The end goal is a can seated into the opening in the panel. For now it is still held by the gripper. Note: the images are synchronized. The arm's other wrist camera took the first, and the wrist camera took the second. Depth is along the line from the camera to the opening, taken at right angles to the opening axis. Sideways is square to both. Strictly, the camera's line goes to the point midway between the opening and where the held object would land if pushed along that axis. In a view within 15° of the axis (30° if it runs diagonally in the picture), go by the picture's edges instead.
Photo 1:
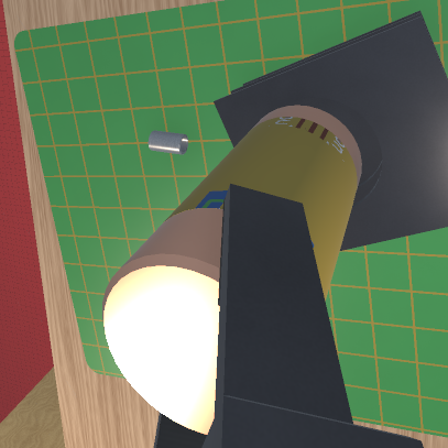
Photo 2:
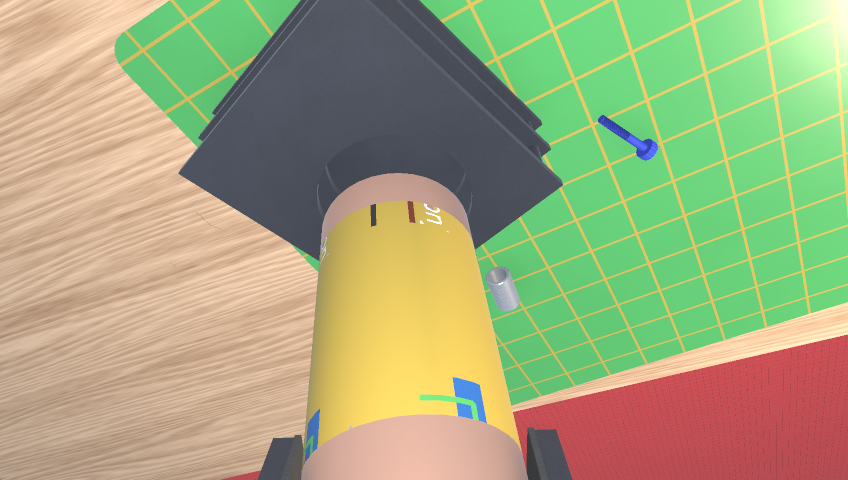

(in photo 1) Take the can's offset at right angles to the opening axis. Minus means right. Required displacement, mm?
-6.1 mm
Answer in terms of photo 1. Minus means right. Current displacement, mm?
6.1 mm
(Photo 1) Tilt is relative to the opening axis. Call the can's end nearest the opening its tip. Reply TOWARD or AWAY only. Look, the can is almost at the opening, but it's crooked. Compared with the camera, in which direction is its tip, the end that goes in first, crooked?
TOWARD
